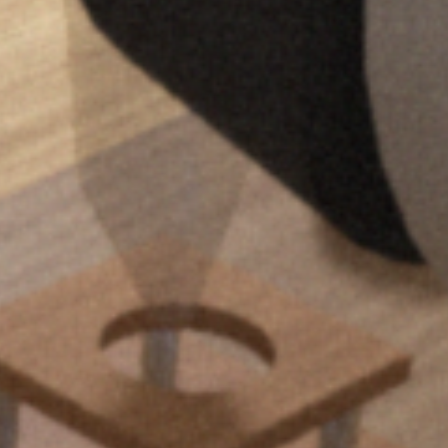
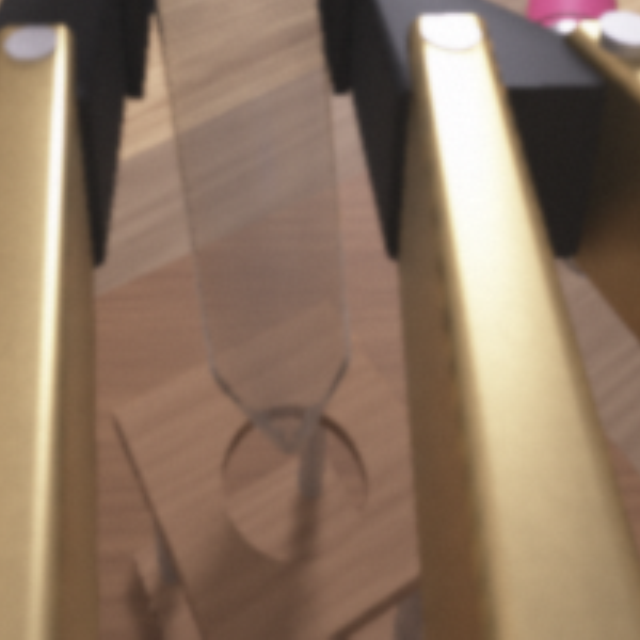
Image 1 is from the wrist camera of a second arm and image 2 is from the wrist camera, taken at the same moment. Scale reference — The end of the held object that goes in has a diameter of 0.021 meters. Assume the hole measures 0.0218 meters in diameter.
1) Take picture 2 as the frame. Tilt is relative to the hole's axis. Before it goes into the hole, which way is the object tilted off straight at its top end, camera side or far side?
Far side
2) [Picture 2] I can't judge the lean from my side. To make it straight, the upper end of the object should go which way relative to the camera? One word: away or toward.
toward
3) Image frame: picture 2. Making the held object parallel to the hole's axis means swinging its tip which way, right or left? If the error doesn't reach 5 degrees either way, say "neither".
Left
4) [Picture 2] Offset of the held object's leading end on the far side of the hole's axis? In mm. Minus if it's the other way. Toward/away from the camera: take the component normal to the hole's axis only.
4.8
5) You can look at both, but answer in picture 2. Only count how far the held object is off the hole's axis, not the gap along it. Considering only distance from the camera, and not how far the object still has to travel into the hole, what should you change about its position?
Move it closer to the camera
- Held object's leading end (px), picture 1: (172, 315)
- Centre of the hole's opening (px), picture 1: (187, 346)
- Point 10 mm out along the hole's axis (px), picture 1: (195, 274)
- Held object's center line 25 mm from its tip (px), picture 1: (160, 122)
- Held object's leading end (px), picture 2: (289, 438)
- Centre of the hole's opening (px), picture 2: (294, 478)
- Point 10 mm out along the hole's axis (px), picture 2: (295, 443)
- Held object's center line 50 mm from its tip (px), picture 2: (258, 177)
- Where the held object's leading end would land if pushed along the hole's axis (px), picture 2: (289, 444)
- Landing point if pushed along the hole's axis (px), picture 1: (170, 327)
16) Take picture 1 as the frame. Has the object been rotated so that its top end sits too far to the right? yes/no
no
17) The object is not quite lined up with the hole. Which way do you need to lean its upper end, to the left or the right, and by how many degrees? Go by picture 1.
To the right, 9°
